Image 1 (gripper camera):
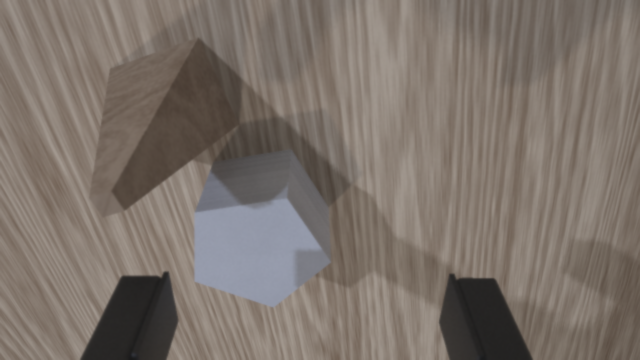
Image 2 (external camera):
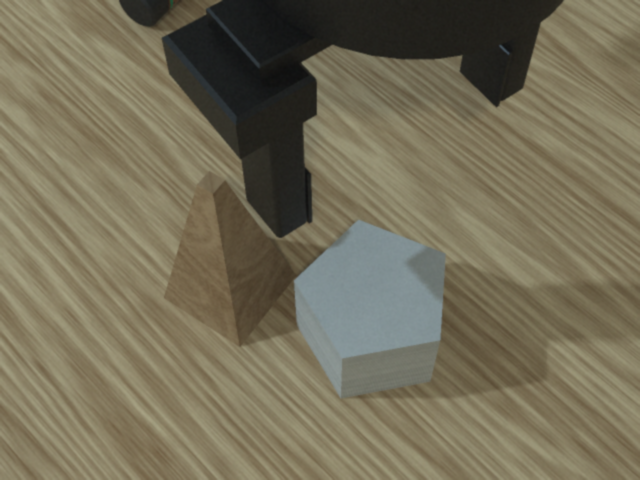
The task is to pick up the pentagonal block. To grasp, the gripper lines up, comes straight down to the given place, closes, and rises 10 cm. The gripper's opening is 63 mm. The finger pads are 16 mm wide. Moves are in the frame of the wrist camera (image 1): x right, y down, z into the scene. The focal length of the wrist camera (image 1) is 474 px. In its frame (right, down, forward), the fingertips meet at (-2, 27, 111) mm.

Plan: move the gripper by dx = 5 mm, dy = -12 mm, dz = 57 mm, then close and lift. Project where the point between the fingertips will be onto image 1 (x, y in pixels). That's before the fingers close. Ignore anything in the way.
(328, 222)

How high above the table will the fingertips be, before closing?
13 mm

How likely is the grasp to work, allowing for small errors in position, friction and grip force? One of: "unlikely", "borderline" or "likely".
unlikely

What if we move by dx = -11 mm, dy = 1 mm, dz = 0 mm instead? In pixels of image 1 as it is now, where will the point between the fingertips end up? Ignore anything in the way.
(263, 303)

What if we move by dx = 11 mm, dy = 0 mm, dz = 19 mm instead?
(351, 280)

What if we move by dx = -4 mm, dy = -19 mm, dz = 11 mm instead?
(293, 212)

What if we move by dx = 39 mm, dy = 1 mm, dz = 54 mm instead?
(424, 260)

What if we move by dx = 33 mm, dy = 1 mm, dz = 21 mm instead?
(431, 281)

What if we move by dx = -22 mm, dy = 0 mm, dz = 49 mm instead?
(246, 261)

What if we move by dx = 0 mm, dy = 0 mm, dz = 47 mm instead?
(312, 262)

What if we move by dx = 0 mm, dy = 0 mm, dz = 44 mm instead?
(312, 263)
